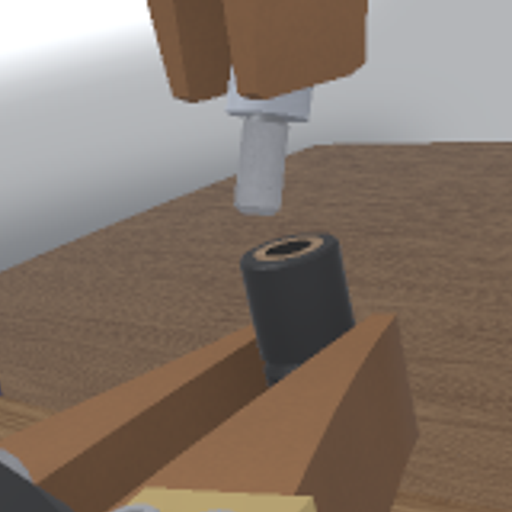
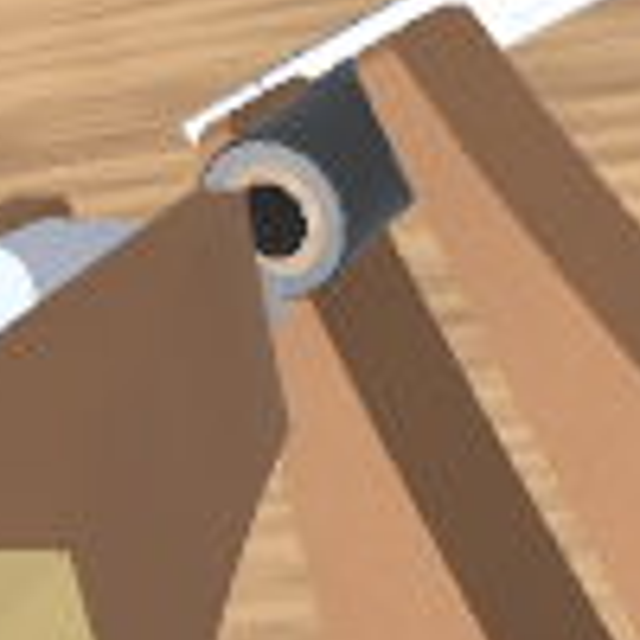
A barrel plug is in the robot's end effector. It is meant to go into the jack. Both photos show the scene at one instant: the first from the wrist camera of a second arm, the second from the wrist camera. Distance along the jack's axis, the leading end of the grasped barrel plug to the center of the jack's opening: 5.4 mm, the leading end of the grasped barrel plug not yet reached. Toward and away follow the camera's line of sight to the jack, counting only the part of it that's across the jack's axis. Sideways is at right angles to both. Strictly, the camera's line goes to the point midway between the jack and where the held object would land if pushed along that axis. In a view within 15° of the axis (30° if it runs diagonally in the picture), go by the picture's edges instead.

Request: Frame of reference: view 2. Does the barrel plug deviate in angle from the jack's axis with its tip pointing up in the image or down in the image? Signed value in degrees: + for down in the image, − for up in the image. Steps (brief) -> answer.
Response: Tip at (257, 301)
30 mm back along its center line: (27, 304)
If it were straight, that would be at (57, 494)
The difference has a component of 159.0 px up in the image
At about 17.28 px/mm, that's 159.0 / 17.28 = 9.2 mm
Its tail end leans asin(9.2 / 30) = 18° that way, so its tip points down in the image
Final answer: +18

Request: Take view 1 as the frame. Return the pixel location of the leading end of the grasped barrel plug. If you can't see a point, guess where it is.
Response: (256, 214)

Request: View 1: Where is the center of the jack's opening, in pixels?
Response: (288, 248)

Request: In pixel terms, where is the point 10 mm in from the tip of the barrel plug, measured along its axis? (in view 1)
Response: (265, 125)

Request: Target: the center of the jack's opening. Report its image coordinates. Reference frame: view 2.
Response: (270, 220)

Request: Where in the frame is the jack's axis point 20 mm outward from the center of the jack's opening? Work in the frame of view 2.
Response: (147, 327)

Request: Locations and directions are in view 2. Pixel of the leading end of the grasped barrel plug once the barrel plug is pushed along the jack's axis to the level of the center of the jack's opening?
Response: (287, 273)

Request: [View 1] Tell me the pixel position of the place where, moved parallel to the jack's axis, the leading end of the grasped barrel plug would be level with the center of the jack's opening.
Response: (265, 260)

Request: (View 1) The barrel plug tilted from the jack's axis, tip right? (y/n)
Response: No

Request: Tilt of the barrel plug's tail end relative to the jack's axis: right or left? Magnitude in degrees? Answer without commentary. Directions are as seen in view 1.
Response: 17 degrees right

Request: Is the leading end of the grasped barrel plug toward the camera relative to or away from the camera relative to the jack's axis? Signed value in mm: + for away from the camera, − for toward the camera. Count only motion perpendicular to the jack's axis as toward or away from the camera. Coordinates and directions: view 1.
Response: -2.8
